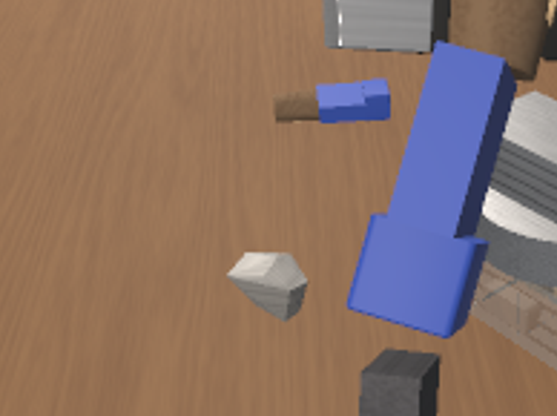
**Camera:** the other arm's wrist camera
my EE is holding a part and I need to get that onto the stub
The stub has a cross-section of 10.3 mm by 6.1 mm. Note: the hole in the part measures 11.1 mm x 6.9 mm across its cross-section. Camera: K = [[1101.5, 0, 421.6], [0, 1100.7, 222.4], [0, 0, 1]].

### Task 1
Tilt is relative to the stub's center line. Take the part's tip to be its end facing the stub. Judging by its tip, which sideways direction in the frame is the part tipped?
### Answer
Left
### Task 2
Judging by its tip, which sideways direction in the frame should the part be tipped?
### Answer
Right
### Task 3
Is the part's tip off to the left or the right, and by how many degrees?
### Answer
The left, 13°
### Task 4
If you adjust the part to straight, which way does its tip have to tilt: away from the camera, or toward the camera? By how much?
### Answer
Away from the camera, 5 degrees
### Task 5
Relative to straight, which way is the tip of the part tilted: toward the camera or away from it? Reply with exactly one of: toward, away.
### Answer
toward
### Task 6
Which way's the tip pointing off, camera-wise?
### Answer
Toward the camera.
